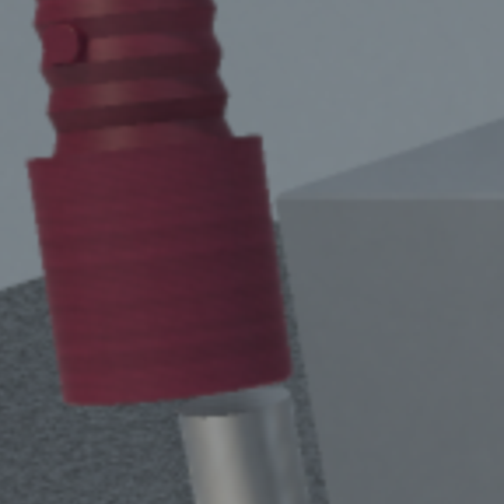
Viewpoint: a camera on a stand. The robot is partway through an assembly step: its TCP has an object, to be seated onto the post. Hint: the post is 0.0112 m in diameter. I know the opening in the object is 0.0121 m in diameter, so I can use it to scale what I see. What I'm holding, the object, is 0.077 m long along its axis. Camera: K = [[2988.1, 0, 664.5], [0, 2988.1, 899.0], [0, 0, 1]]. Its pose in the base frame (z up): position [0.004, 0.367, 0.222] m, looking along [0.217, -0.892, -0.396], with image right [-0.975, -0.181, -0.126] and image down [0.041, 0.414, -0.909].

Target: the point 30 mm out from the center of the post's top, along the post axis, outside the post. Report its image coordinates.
(175, 91)
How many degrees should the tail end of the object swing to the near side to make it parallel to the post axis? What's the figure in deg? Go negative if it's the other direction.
+8
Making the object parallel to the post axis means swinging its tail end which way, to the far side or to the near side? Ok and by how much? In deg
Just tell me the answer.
Near side, 8 degrees
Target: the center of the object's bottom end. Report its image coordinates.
(178, 389)
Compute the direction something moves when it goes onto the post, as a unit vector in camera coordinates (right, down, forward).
[0.13, 0.91, 0.40]
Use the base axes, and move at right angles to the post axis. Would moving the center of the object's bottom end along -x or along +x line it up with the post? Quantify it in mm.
-x, 3.0 mm
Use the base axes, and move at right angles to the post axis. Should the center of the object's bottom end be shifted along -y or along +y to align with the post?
-y
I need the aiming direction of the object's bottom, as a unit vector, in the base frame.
[0.00, 0.15, -0.99]
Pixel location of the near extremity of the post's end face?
(236, 414)
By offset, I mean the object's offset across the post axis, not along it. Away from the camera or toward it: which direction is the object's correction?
Away from the camera.
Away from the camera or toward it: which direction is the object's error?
Toward the camera.
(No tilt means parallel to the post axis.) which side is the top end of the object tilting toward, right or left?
right
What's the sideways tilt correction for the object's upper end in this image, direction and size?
Left, 3°
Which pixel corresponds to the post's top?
(233, 401)
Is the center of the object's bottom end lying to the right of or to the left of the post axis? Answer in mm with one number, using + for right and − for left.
-5.0
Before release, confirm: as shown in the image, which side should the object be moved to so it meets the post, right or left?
Right
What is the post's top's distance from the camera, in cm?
30.1 cm
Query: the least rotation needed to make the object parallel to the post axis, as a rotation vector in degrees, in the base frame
[-8, 0, 0]
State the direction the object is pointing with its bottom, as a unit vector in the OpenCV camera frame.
[0.10, 0.96, 0.26]
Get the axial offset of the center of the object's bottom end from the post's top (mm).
3.0 mm
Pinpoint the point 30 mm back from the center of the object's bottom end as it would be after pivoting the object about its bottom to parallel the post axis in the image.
(117, 73)
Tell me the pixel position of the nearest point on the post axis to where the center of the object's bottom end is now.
(228, 371)
